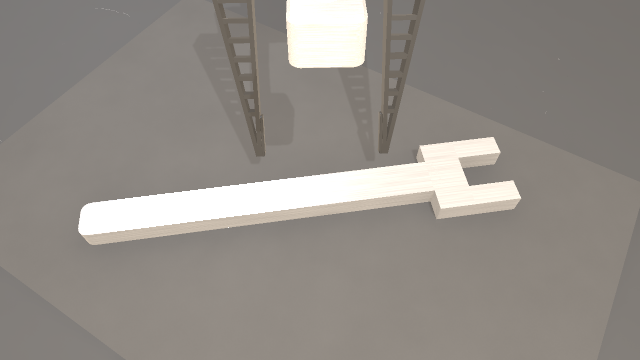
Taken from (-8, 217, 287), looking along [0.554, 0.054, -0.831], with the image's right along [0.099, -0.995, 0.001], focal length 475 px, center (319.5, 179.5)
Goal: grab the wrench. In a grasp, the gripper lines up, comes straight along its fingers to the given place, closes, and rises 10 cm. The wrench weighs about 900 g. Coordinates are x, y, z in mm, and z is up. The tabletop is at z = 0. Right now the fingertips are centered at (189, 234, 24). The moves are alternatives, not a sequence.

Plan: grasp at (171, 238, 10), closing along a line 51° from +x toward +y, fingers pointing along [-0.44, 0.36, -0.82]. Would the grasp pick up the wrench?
No

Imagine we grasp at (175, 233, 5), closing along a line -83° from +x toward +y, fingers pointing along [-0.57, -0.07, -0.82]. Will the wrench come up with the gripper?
No.

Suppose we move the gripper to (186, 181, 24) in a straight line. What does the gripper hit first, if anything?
Nothing

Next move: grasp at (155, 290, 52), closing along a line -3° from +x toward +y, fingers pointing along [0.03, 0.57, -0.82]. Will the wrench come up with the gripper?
No.

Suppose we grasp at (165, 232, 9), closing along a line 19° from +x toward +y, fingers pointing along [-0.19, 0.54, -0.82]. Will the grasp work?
Yes

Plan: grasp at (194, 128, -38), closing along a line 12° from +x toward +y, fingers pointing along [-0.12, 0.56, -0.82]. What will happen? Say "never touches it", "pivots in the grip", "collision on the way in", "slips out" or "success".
collision on the way in

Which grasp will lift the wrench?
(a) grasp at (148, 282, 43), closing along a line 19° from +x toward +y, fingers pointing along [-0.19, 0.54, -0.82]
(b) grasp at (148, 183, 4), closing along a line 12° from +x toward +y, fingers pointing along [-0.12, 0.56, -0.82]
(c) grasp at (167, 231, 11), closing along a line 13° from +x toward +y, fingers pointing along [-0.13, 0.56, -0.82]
(c)
